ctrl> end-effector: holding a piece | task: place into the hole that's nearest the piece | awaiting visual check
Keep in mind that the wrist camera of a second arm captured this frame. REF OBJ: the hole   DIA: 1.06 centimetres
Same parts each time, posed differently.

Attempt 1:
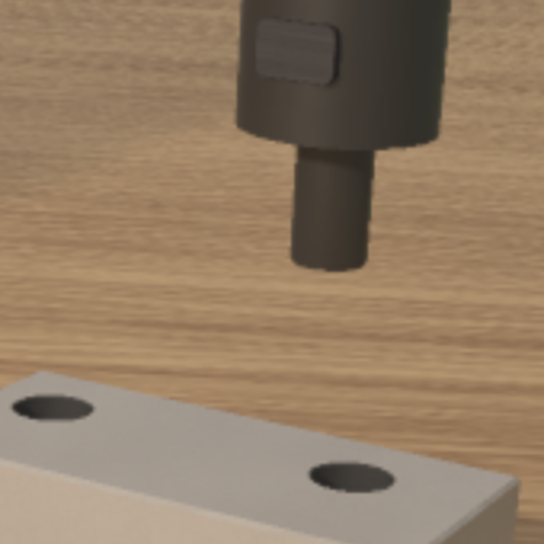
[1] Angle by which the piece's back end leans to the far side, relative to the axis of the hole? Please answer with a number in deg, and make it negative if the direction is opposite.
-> 0

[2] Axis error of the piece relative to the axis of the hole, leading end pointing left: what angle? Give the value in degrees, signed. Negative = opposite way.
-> 0
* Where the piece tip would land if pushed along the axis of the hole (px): [312, 472]

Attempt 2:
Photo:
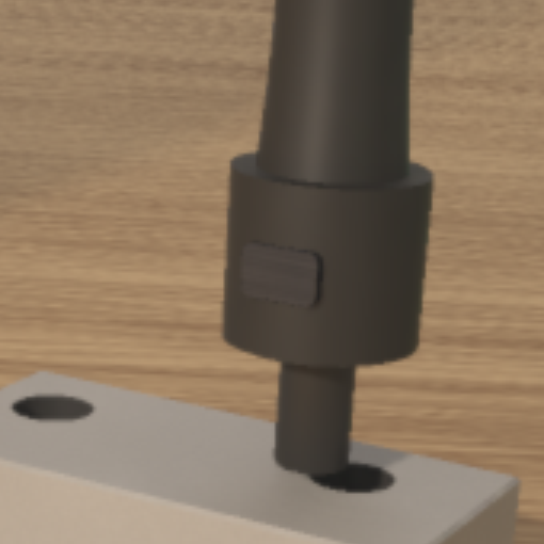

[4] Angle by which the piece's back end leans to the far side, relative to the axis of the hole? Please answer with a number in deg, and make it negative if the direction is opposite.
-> 1

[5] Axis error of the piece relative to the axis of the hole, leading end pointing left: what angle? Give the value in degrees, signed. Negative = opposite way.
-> 0
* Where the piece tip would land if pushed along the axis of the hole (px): [309, 481]

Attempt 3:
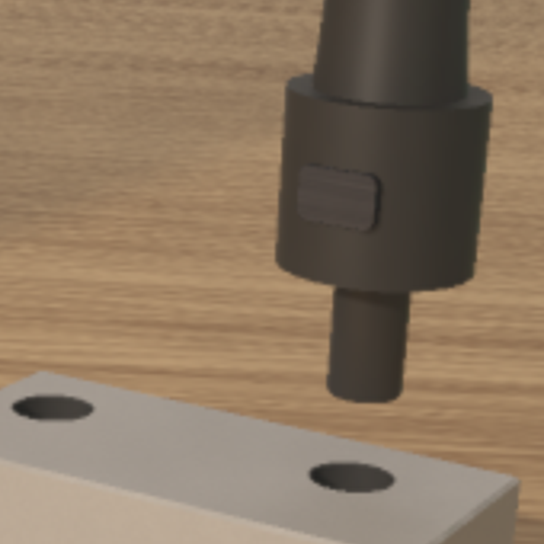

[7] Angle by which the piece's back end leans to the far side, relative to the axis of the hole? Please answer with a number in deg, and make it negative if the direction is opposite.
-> 0

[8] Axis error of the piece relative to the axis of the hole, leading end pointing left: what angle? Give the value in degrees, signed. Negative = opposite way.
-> 0
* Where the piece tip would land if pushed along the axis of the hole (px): [356, 481]

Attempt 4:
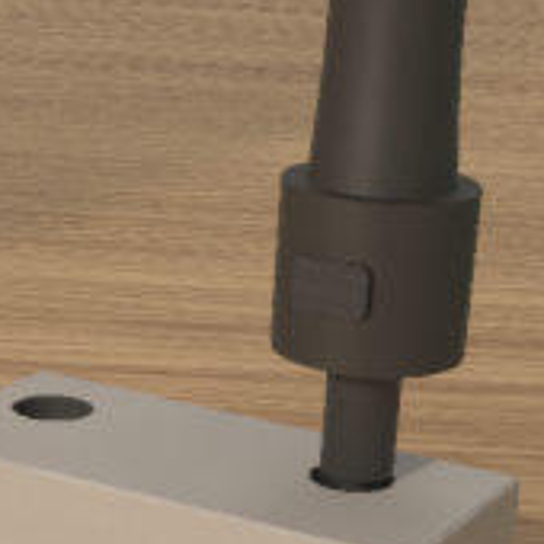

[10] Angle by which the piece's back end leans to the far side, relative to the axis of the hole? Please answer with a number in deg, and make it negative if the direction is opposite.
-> 0

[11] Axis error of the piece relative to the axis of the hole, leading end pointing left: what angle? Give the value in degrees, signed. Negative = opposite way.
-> 0
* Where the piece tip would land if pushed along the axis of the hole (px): [355, 476]

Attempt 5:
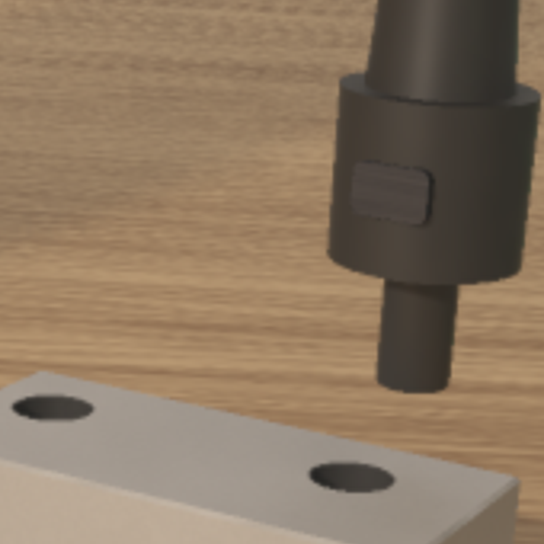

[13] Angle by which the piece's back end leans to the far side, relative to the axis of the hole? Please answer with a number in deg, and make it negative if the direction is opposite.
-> 0

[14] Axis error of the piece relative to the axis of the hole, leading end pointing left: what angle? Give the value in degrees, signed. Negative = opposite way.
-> 0
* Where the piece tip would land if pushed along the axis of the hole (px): [404, 465]

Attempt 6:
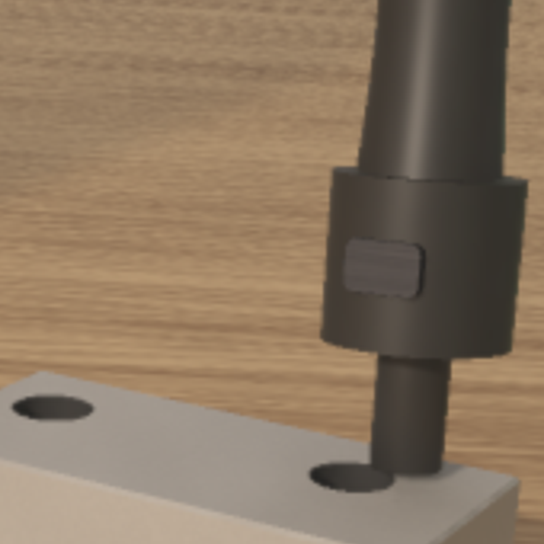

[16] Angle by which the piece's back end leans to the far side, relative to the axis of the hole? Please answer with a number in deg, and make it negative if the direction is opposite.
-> 8

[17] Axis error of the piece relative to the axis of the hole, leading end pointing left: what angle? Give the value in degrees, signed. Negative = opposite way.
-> -1
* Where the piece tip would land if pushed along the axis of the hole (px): [404, 474]

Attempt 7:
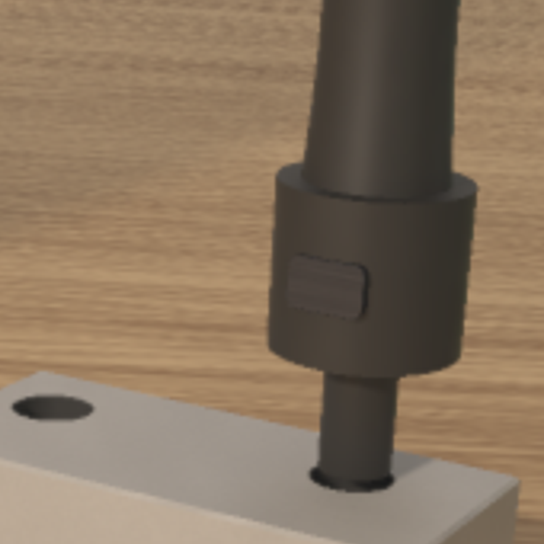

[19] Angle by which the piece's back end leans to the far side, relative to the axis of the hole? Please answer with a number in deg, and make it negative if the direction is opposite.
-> 0

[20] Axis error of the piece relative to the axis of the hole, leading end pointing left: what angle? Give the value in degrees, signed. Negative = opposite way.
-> 0
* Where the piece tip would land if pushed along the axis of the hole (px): [353, 475]

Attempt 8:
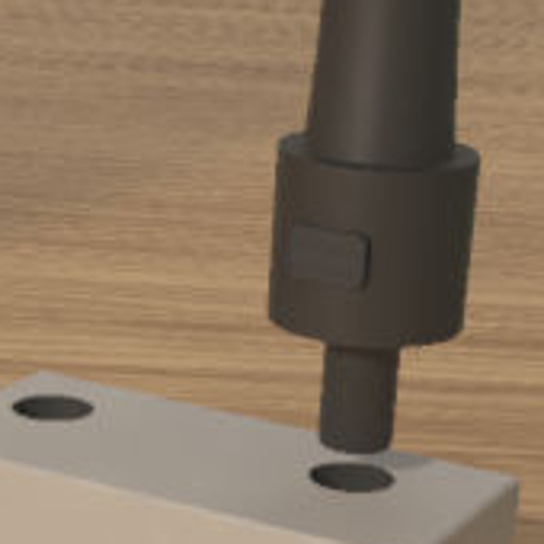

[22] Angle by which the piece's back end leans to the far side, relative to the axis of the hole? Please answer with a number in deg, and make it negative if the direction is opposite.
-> 0

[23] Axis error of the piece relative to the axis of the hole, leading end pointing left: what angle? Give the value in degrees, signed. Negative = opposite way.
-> 0
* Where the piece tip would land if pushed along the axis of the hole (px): [351, 477]
